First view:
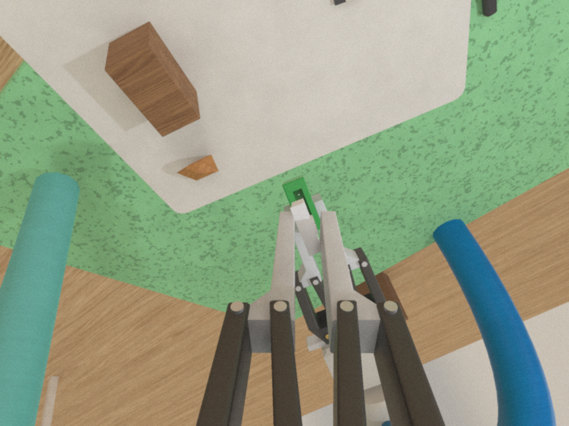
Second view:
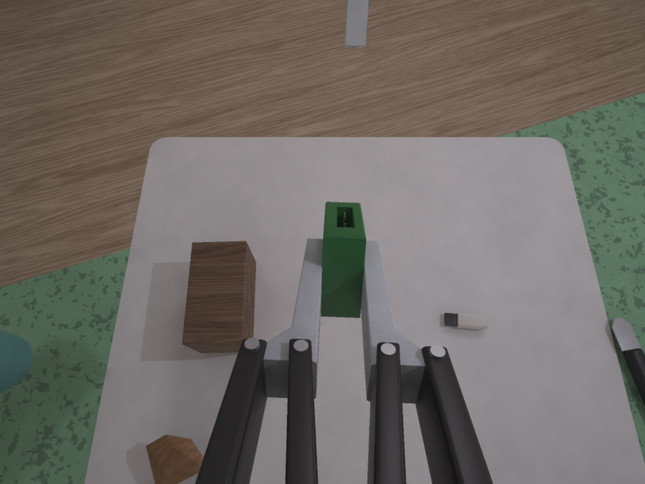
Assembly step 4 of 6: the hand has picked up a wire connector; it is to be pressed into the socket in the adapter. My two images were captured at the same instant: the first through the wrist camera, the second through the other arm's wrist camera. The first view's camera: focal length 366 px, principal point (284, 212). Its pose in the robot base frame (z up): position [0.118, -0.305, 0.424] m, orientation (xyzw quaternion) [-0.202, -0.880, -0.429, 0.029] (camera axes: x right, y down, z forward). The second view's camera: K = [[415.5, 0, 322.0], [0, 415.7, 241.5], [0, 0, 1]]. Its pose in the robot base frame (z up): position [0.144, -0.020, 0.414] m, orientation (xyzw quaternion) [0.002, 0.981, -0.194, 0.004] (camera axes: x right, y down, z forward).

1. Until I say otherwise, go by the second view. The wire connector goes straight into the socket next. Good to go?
Yes. It's lined up and straight, so push it straight in.

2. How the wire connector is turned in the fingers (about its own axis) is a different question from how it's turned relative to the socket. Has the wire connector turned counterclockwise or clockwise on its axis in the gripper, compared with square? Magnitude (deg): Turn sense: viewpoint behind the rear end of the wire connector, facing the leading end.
21° counterclockwise
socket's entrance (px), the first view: (303, 205)
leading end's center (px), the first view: (305, 220)
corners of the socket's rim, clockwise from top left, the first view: (292, 191), (301, 188), (313, 219), (304, 222)
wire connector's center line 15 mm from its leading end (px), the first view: (306, 225)
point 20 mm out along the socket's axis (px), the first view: (303, 209)
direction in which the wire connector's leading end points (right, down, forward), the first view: [0.03, -0.15, 0.99]
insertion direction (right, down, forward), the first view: [0.03, -0.15, 0.99]
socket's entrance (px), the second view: (345, 216)
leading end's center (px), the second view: (354, 46)
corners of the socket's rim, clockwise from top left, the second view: (336, 206), (352, 207), (354, 227), (337, 227)
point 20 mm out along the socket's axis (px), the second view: (347, 170)
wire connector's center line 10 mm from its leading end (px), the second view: (355, 15)
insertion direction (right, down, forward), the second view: [-0.03, 0.91, 0.41]
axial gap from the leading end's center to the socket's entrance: 65.6 mm
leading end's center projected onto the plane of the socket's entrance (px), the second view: (345, 216)
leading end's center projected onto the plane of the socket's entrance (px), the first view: (303, 205)

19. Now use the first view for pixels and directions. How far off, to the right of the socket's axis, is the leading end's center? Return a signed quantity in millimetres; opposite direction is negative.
-0.1

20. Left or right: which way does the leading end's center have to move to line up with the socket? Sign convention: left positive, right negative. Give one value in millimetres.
-0.1
